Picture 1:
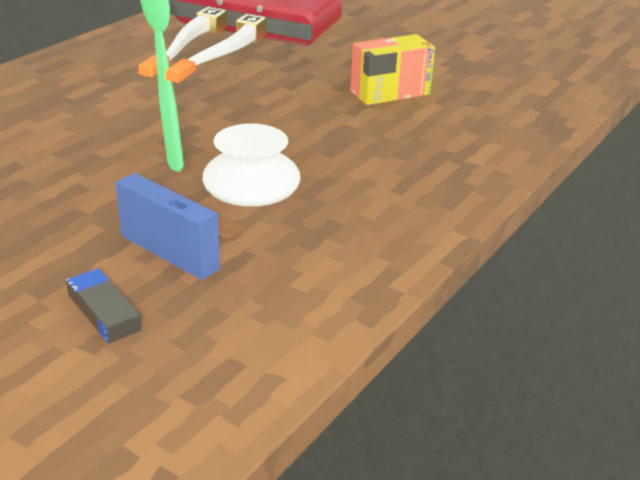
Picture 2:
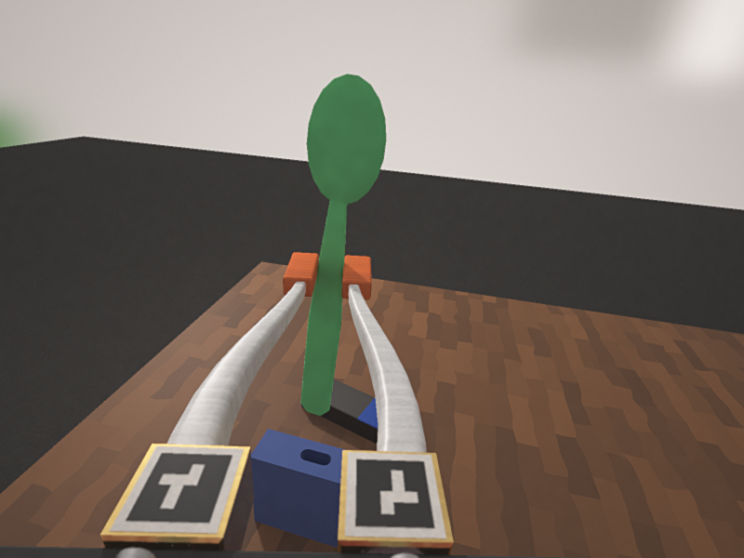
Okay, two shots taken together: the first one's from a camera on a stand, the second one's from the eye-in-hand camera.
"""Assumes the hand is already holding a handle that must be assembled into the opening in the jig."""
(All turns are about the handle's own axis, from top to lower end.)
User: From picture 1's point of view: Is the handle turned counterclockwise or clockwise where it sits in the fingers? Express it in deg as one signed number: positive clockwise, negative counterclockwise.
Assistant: 18

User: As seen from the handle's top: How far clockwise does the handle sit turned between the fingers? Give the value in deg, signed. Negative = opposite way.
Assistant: 18

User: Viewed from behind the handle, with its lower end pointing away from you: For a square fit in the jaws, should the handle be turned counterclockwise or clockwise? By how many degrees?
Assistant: counterclockwise, 18°
